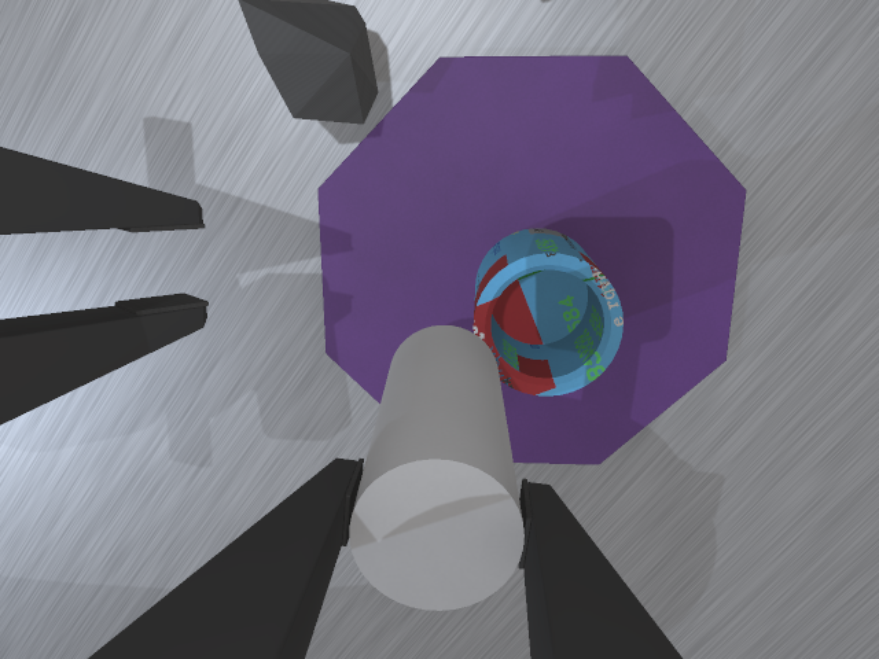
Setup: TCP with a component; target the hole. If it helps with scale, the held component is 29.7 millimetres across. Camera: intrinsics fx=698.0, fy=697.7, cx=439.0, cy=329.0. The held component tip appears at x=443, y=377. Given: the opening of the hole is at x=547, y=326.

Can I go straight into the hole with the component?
Not yet. Tilt the component's tail end 2° left, pivoting on its tip. Shift the component 28.4 mm right and 12.3 mm closer to the camera. Then slide it straight in.
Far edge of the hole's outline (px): x=549, y=380
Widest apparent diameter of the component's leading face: 109 px
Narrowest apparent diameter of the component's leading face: 101 px
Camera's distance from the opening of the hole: 18.7 cm
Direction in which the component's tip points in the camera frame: [0.02, -0.30, 0.95]
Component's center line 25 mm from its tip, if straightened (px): x=438, y=413
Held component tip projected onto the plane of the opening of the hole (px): x=444, y=375
